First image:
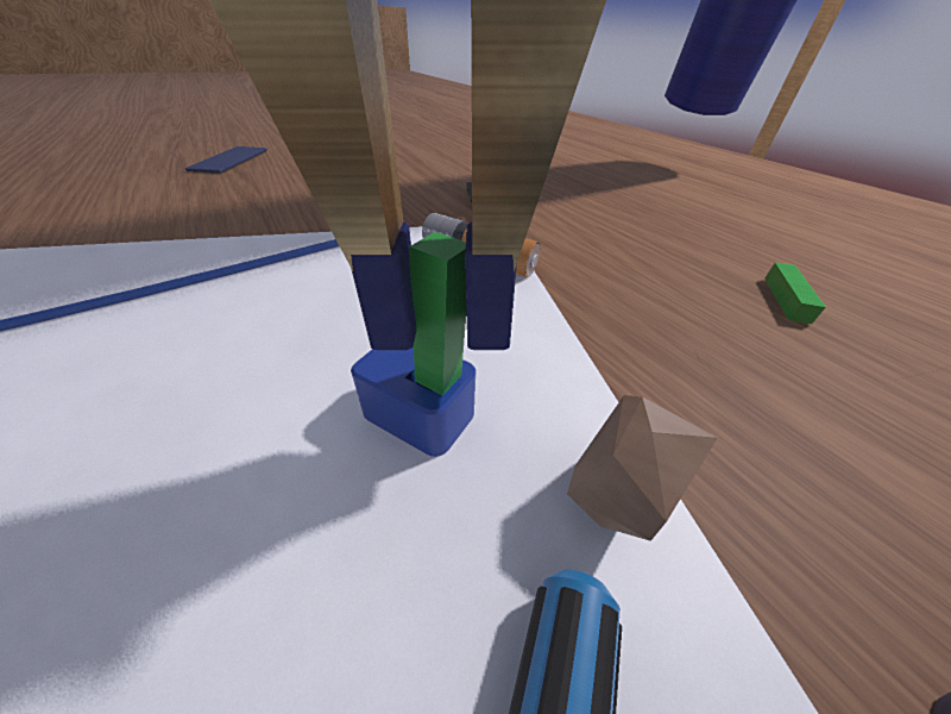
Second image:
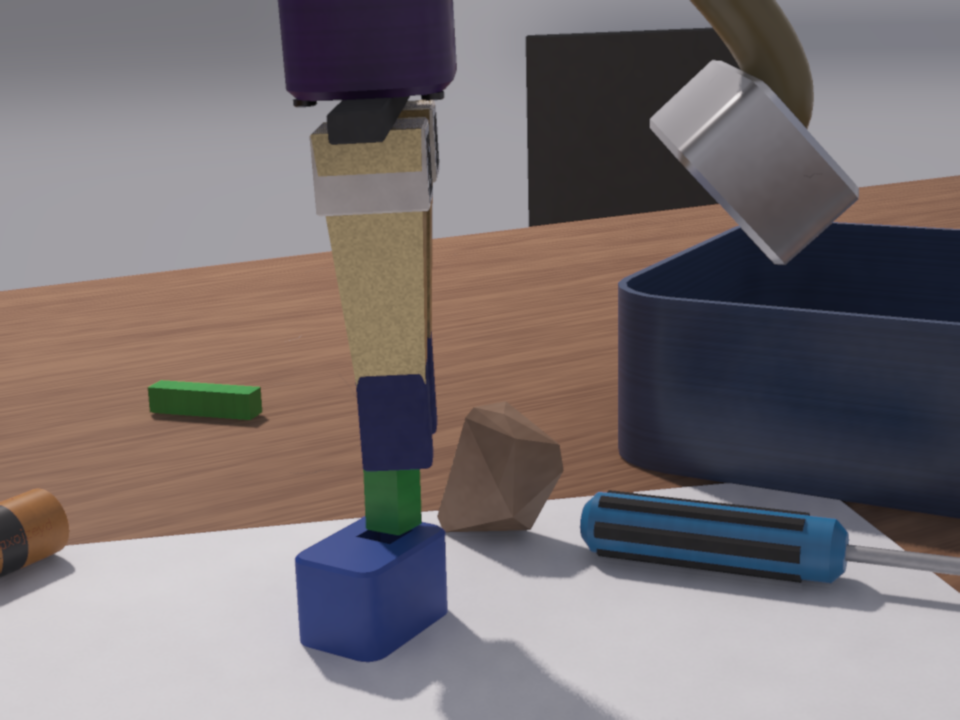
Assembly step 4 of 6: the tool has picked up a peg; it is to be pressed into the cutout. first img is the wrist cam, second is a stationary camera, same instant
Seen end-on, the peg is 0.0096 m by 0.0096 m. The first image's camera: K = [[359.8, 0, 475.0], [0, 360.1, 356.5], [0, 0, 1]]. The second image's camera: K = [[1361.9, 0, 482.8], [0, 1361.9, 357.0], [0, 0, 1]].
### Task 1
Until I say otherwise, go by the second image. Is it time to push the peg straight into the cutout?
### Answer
No. Tilt the peg's top 3 degrees towards the camera, pivoting on its tip. Move the peg 2.3 mm left and 2.9 mm towards the camera. Then push it straight in.
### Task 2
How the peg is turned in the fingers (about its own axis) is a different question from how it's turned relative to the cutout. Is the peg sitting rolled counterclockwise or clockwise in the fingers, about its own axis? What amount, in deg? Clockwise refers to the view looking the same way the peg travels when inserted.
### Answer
31 degrees clockwise
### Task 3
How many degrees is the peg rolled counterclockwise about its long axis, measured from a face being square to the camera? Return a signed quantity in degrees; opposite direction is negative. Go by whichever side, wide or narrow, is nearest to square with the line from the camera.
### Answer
-36
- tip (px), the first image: [438, 378]
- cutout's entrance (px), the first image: [428, 374]
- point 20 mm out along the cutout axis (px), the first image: [423, 319]
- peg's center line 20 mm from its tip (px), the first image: [439, 322]
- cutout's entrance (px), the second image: [384, 533]
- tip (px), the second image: [394, 526]
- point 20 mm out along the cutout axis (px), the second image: [380, 452]
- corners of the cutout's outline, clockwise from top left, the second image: [355, 536], [379, 522], [413, 530], [389, 544]
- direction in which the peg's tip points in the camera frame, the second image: [0.03, 0.98, 0.20]
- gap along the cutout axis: 0.5 mm
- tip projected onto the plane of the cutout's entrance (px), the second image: [394, 528]
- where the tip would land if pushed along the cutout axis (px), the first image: [438, 379]
